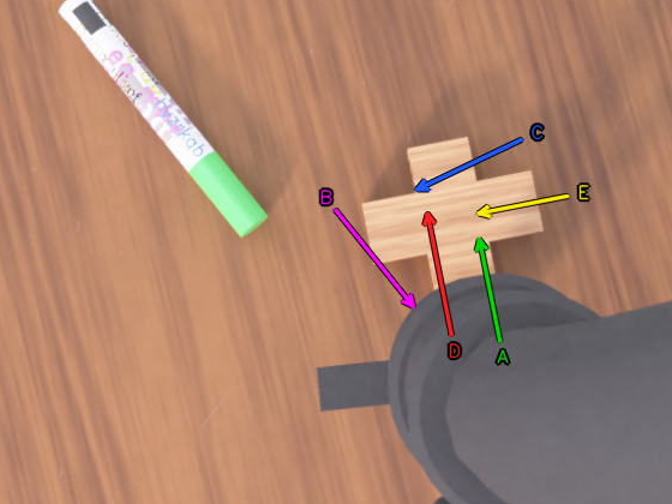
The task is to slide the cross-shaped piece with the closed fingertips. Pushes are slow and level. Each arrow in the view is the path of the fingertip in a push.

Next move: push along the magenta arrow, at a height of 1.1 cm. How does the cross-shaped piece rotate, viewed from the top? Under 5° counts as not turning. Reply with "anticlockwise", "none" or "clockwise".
anticlockwise
